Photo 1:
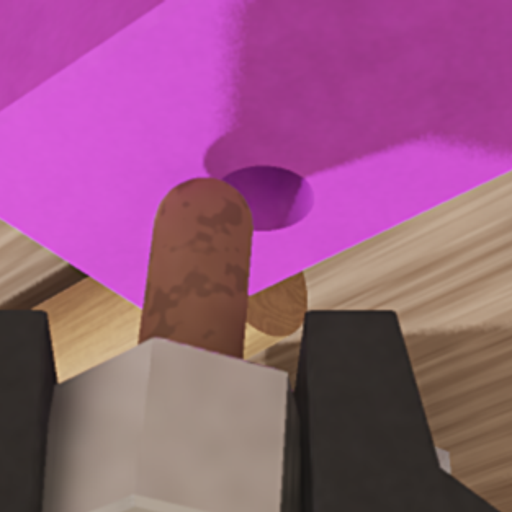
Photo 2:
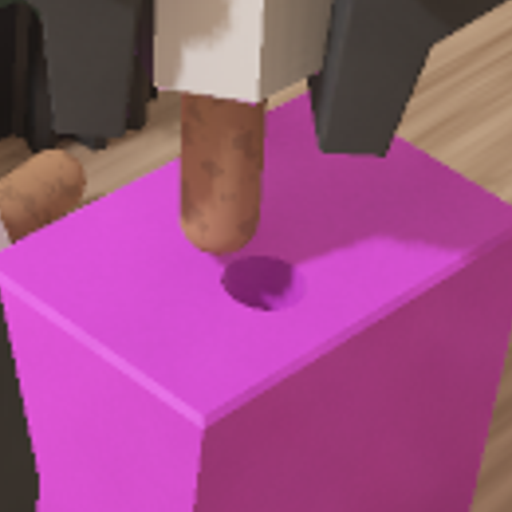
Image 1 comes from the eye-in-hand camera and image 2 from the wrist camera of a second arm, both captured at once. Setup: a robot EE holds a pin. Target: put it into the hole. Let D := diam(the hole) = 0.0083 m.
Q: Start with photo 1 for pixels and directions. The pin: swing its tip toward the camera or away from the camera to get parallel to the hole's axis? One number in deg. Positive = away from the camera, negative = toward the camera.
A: -3

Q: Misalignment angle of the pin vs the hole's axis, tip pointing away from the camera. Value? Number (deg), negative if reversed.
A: 3

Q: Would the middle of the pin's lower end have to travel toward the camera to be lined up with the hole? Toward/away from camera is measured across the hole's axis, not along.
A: No

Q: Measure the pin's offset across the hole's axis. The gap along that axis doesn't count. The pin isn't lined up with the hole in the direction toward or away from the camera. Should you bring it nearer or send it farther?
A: Farther

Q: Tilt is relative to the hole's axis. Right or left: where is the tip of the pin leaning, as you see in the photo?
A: right

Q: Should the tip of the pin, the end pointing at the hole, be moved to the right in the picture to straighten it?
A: No

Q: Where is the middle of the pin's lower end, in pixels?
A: [207, 191]

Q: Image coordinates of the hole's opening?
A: [262, 199]

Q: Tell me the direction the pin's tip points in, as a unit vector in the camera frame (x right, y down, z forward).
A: [0.09, -0.84, 0.53]

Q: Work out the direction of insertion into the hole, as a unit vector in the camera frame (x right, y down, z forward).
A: [0.04, -0.87, 0.49]

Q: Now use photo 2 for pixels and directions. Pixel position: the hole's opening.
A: [264, 283]

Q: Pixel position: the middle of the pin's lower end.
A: [217, 247]

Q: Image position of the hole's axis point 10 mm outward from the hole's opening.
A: [276, 197]

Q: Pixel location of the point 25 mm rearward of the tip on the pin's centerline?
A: [228, 12]

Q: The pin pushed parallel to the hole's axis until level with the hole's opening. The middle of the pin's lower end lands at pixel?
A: [215, 262]

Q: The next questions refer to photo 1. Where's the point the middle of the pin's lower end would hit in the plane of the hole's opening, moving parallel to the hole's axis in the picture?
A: [207, 174]

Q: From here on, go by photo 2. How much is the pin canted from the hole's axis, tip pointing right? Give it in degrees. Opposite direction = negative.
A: 3
